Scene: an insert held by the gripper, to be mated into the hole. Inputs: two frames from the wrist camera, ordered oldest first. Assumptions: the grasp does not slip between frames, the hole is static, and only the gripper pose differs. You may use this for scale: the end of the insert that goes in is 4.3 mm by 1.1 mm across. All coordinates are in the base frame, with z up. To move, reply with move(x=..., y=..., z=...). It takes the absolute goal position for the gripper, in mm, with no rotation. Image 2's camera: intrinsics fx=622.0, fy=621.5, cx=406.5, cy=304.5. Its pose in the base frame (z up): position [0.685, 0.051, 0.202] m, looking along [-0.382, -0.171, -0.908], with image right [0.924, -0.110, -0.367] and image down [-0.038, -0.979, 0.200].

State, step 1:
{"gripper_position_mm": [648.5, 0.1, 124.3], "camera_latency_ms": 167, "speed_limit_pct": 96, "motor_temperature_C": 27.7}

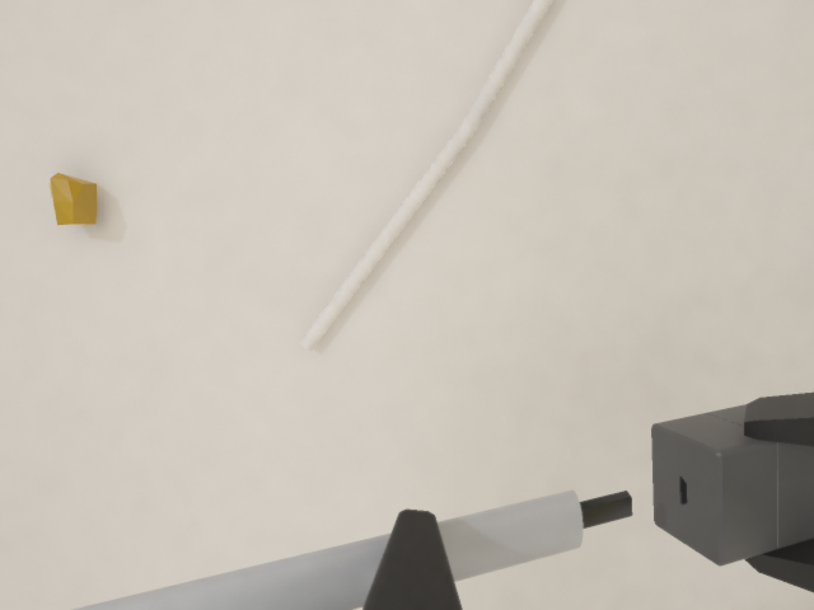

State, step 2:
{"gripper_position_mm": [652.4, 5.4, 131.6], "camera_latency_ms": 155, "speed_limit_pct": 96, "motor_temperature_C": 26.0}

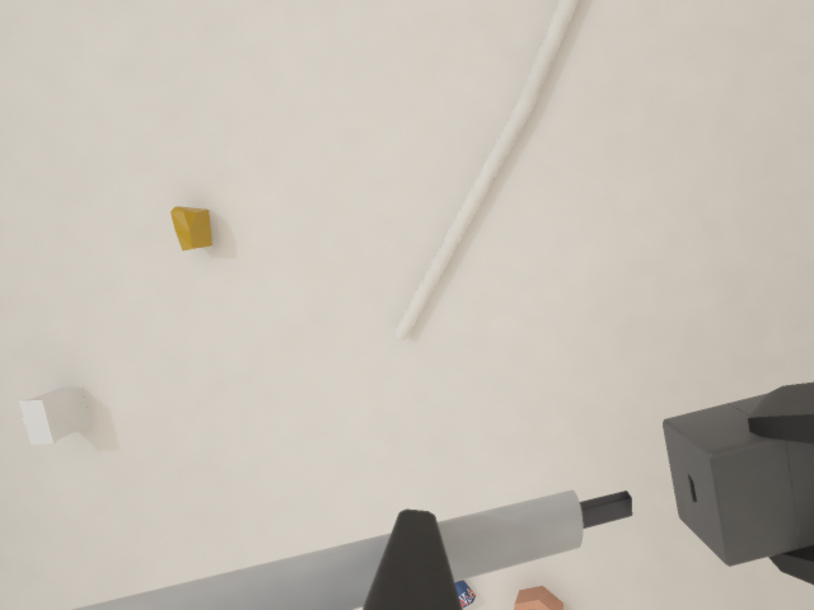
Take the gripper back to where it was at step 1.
move(x=648.5, y=0.1, z=124.3)
